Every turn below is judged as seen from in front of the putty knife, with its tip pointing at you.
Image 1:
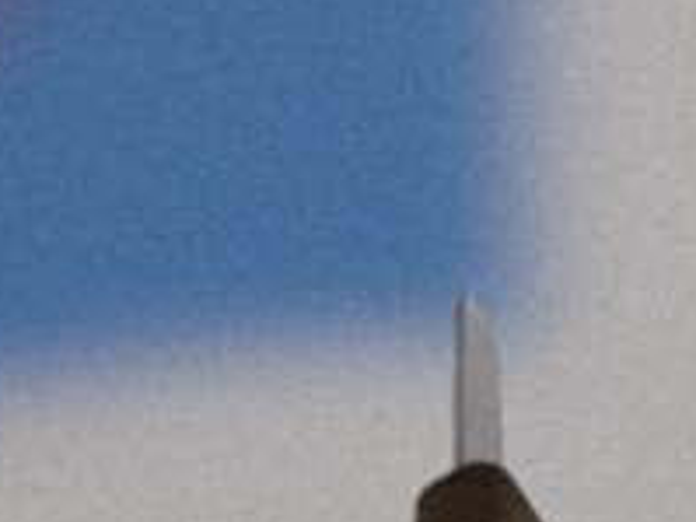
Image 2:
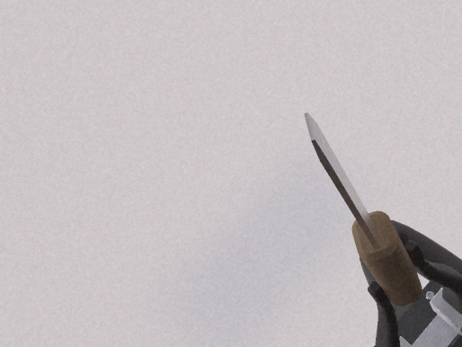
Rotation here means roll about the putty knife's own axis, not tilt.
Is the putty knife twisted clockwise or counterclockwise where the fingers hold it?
clockwise

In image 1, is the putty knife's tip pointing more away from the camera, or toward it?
away

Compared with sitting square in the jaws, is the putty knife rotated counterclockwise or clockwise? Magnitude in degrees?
clockwise, 30.0°
